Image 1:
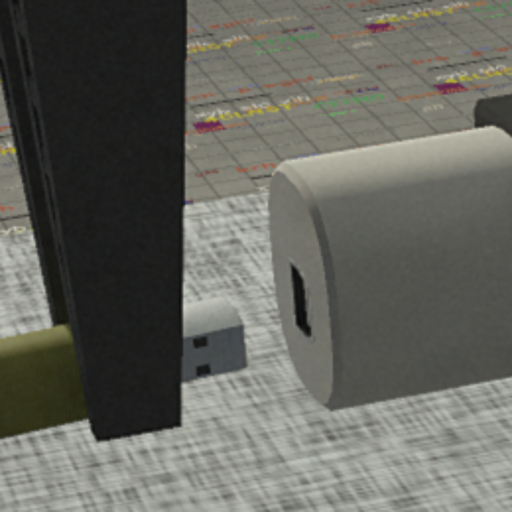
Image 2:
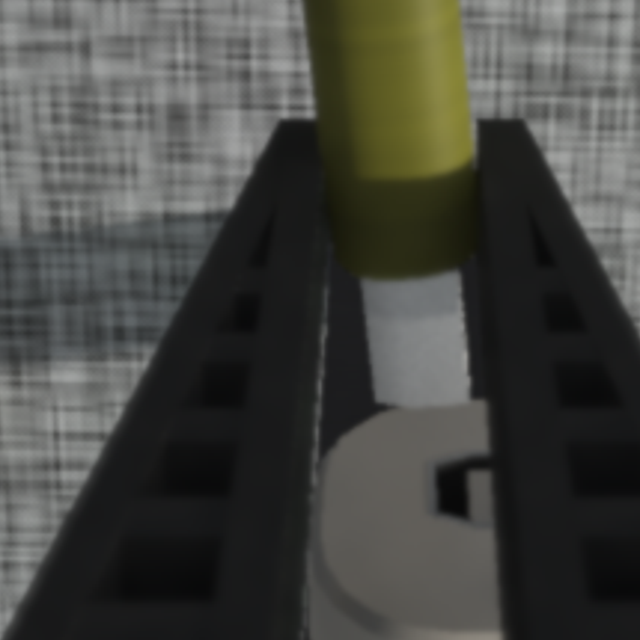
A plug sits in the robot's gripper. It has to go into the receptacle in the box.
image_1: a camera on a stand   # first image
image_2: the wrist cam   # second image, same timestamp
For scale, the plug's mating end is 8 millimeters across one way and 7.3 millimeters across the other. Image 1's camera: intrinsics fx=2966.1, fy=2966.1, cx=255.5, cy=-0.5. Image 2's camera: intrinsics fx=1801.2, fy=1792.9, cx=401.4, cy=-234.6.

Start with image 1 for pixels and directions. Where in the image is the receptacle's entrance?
[301, 303]

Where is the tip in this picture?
[236, 336]

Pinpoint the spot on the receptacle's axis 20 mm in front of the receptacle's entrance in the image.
[143, 331]

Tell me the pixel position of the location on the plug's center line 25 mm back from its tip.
[37, 380]

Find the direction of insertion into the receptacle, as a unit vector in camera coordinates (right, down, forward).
[0.96, -0.15, 0.23]

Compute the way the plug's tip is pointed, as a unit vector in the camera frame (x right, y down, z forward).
[0.93, -0.17, 0.32]

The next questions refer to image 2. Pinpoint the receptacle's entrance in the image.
[483, 488]

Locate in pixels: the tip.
[422, 378]

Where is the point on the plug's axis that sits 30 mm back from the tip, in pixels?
[384, 33]

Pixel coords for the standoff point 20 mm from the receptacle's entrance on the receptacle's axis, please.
[486, 269]

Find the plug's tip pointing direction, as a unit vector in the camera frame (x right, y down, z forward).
[0.10, 0.96, 0.27]

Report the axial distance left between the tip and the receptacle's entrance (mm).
9.7 mm

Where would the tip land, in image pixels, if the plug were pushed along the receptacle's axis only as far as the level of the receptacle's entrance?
[421, 482]

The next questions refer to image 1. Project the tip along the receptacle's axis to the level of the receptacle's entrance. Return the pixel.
[313, 322]

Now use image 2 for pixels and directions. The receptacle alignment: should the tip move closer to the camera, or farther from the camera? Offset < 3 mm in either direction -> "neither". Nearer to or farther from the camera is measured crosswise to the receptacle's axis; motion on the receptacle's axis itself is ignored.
neither

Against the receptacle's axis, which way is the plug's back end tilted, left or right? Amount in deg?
left, 6°

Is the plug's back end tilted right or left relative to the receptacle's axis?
left
